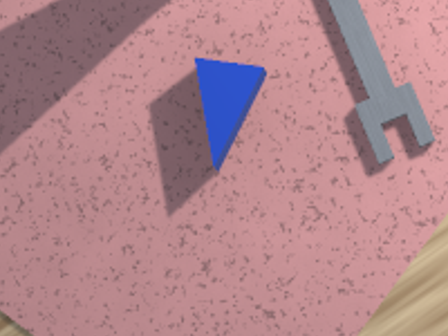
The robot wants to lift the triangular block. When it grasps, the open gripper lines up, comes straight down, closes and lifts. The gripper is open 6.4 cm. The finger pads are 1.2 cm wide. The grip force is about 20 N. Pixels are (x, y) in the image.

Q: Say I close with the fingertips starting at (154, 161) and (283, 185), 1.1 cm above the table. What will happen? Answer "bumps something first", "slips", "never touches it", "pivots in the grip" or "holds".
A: holds
